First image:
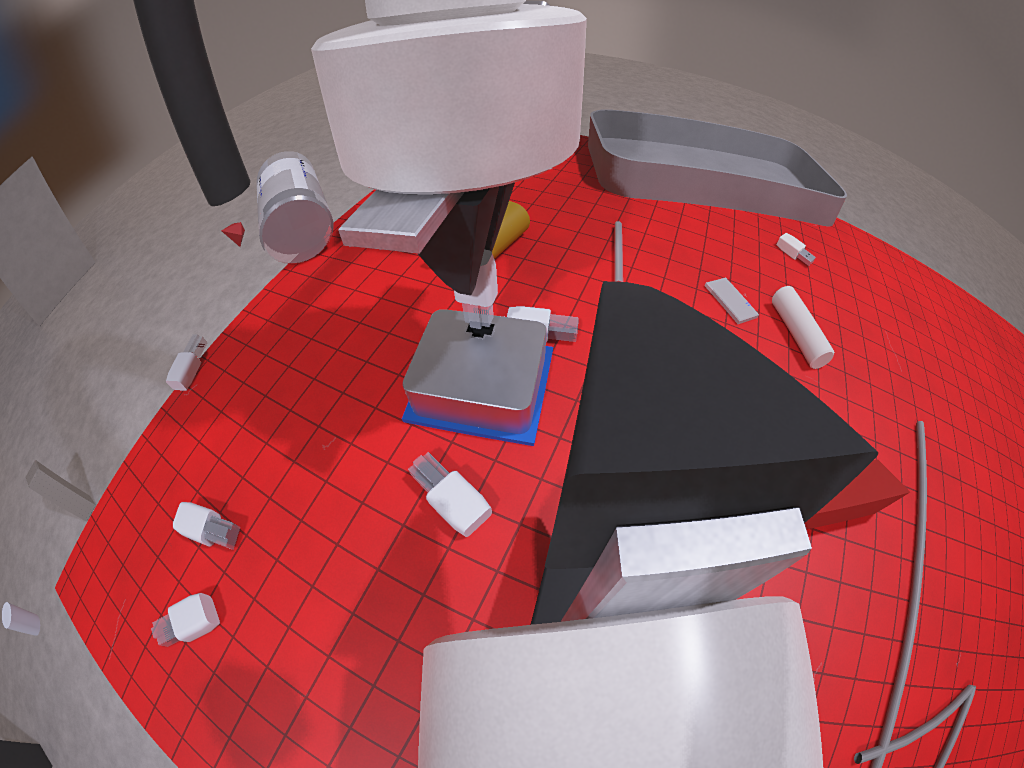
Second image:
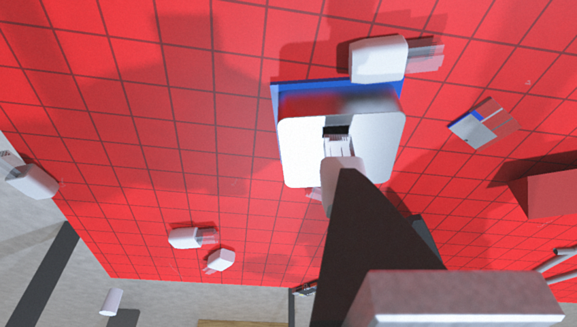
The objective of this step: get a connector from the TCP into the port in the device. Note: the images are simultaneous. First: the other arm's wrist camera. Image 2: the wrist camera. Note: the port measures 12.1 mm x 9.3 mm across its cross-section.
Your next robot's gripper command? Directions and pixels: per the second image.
Twist the connector 4° anticlockwise, as seen from its tail end. Then push it straight in.
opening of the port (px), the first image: (480,328)
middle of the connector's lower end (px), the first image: (479,319)
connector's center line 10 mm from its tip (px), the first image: (477,304)
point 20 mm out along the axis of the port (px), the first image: (476,296)
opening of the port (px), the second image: (335,131)
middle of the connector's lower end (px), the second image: (336,139)
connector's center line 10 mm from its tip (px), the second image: (339,156)
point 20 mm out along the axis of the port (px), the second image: (340,164)
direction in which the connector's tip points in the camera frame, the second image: [0.00, -0.74, 0.67]
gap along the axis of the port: 5.4 mm
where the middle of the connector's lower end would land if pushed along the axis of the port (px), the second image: (335,131)
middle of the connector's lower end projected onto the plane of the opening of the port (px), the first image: (480,327)
